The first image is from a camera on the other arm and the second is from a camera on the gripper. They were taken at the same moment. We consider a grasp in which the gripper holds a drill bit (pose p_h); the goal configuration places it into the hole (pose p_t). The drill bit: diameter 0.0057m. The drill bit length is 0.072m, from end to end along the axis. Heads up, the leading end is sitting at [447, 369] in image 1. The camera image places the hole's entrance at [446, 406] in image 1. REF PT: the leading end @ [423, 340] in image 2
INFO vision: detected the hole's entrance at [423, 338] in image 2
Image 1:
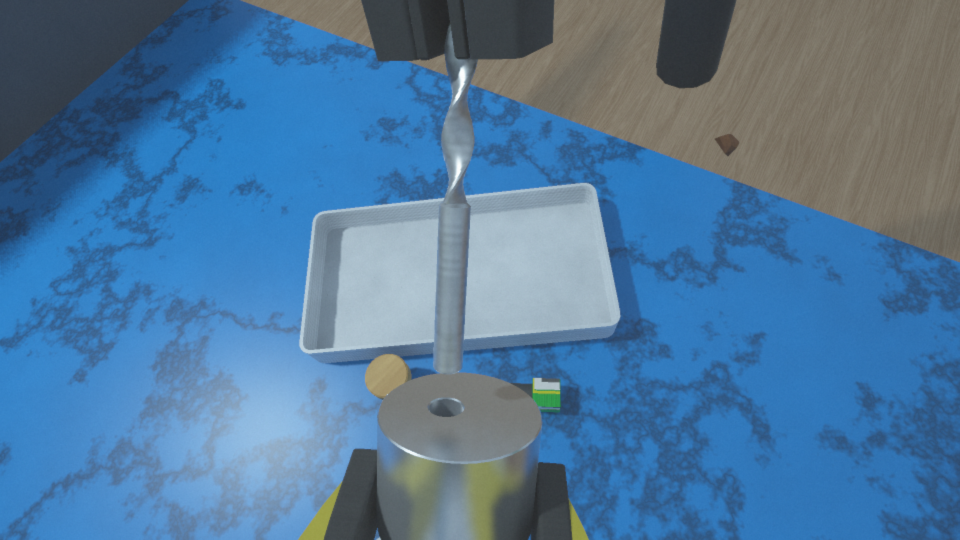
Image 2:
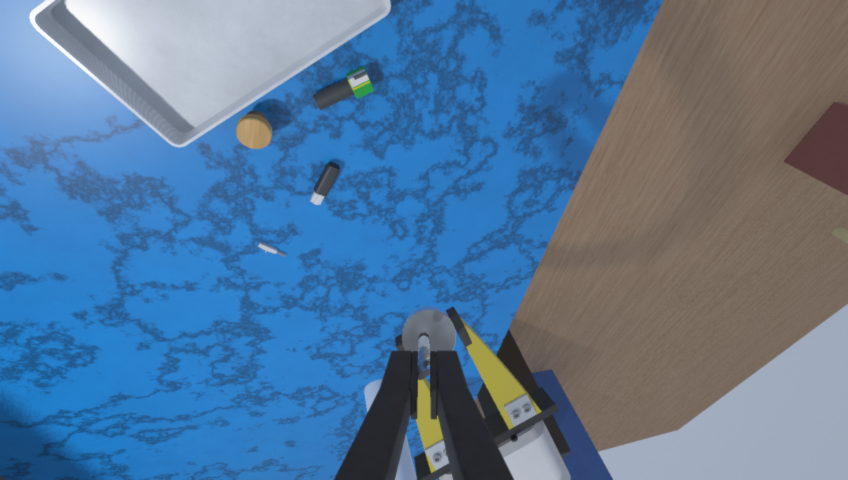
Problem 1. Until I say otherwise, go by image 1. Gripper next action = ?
It's lined up and straight, so push it straight in.
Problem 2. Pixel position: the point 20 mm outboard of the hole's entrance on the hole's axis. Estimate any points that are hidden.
[450, 312]
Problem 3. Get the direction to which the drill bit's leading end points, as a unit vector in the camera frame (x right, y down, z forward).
[-0.06, 0.96, 0.26]
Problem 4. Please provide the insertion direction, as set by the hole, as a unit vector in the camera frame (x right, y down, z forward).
[-0.06, 0.96, 0.26]
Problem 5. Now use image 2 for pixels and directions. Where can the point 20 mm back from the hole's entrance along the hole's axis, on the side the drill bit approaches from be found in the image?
[423, 344]
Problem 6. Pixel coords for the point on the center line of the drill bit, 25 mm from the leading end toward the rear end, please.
[423, 349]
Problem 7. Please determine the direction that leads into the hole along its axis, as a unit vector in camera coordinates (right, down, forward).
[0.00, 0.09, 1.00]
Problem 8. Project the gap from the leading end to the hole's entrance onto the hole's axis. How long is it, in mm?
8.2 mm
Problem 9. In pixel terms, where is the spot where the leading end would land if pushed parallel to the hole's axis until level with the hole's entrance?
[423, 338]
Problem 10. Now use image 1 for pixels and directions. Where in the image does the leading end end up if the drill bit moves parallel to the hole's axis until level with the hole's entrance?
[446, 406]
